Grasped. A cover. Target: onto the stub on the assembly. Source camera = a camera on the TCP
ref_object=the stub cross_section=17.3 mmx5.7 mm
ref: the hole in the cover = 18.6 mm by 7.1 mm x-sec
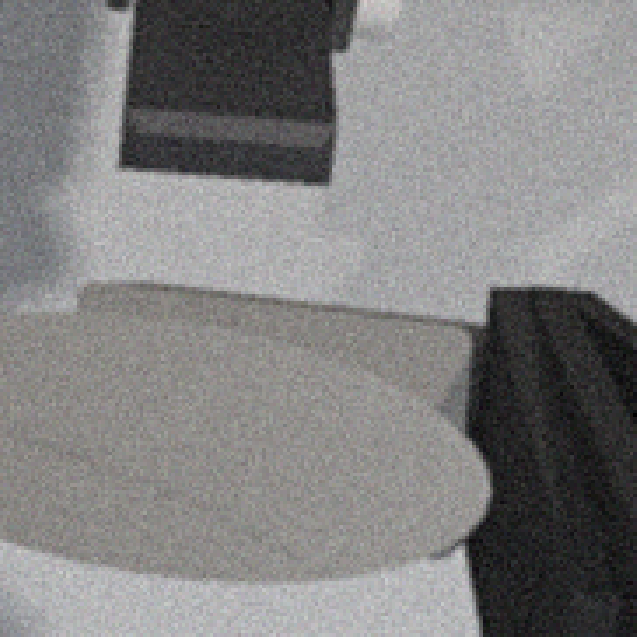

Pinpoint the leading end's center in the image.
(308,403)

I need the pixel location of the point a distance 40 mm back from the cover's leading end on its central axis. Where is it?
(160,441)

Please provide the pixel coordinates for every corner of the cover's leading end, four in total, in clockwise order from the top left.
(145,281), (498,325), (481,533), (120,479)

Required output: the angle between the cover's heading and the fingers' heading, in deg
29°

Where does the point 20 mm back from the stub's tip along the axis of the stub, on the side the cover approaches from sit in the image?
(226,308)

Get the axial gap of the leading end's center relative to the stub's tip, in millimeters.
27.1 mm

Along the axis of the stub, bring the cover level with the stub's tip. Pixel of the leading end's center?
(297,183)

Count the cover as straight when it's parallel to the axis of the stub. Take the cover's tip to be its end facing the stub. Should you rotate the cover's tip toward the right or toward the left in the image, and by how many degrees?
Toward the left, 12°

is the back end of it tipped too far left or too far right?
left

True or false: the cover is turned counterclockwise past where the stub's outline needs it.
True

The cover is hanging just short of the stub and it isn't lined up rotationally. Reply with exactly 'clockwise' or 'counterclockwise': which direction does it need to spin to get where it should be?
clockwise

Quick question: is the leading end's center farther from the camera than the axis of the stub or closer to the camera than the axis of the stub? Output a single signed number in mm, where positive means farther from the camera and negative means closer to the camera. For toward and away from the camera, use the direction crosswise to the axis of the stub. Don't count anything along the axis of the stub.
2.6

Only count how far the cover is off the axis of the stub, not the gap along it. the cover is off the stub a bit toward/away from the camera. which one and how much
away, 2.6 mm

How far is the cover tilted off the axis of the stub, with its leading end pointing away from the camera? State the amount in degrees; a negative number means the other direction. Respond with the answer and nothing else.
35

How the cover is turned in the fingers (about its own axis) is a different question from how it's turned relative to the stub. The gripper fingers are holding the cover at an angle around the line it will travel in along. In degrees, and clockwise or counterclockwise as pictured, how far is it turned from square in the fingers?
3 degrees, clockwise

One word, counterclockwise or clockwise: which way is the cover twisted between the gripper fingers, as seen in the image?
clockwise

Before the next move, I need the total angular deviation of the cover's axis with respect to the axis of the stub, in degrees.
37°
